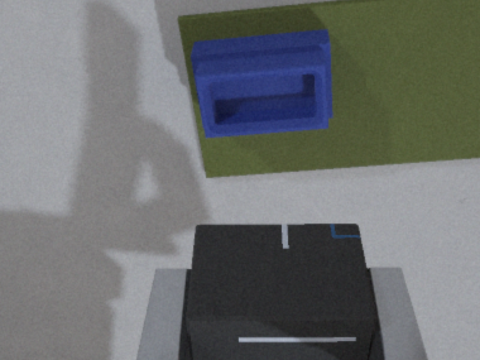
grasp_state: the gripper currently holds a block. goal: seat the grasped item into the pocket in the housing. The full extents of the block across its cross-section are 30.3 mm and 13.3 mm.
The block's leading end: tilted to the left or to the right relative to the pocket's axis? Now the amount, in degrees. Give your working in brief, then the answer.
Leading end at [276, 247]
20 mm back along its center line: [279, 332]
If it were straight, that would be at [277, 327]
The difference has a component of 3.1 px to the right
At about 6.02 px/mm, that's 3.1 / 6.02 = 0.5 mm
Its back end leans asin(0.5 / 20) = 1° that way, so its leading end points to the left
Answer: 1° left

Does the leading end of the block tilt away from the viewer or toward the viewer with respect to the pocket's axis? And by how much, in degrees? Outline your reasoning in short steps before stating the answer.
Leading end at [276, 247]
20 mm back along its center line: [279, 332]
If it were straight, that would be at [277, 327]
The difference has a component of 5.1 px away from the viewer
At about 4.09 px/mm, that's 5.1 / 4.09 = 1.2 mm
Its back end leans asin(1.2 / 20) = 3° that way, so its leading end points toward the viewer
Answer: 3° toward

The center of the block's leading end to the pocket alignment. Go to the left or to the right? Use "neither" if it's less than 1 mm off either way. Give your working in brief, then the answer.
Leading end at [276, 247], pocket at [263, 103]
Gap along the axis ≈ 74.9 mm
Pushed straight in, it lands at [274, 78]
Its miss has a component of 11.2 px to the right
Scale that way ≈ 3.4 px/mm
Offset = 11.2 / 3.4 = 3.3 mm
Answer: left

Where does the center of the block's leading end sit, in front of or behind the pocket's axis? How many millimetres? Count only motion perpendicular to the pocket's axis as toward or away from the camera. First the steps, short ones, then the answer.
Leading end at [276, 247], pocket at [263, 103]
Gap along the axis ≈ 74.9 mm
Pushed straight in, it lands at [274, 78]
Its miss has a component of 25.1 px toward the viewer
Scale that way ≈ 3.09 px/mm
Offset = 25.1 / 3.09 = 8.1 mm
Answer: 8.1 mm in front

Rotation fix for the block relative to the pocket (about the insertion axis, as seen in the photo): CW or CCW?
CCW

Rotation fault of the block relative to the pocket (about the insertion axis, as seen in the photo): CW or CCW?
CW

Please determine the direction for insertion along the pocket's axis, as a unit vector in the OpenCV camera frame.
[0.03, -0.59, 0.81]

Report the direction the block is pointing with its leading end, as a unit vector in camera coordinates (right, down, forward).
[0.01, -0.64, 0.77]

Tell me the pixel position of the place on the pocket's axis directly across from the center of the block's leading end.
[259, 278]
